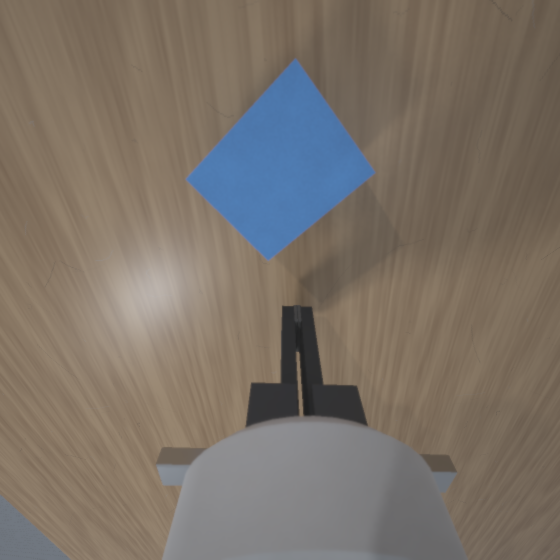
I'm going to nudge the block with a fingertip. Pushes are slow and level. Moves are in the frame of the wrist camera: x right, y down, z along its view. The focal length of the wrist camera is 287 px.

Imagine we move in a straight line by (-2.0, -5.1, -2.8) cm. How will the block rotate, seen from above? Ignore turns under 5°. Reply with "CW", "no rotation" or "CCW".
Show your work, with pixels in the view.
The push goes from (295, 320) to (256, 217).
In the view, it goes mostly up.
The center of mass is at (280, 168).
The push's line passes left of the center of mass.
Pushing up, left of the center of mass, turns it clockwise.
Answer: CW

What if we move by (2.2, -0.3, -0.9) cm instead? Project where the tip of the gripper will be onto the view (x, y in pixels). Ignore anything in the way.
(338, 316)

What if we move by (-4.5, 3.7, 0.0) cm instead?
(215, 387)

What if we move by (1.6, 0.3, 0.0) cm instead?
(325, 326)

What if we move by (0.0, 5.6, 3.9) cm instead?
(292, 392)
